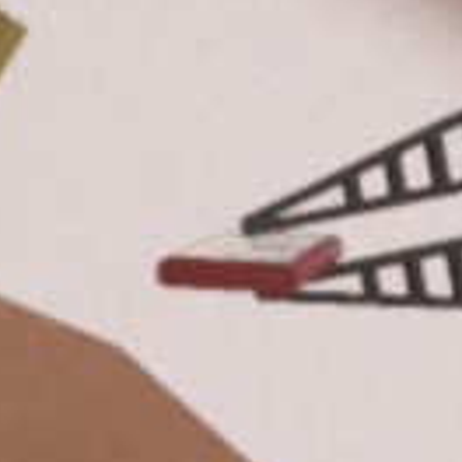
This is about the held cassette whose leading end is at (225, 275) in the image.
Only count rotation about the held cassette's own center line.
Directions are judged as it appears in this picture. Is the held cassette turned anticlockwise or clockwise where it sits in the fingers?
Clockwise
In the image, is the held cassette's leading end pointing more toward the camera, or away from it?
Toward
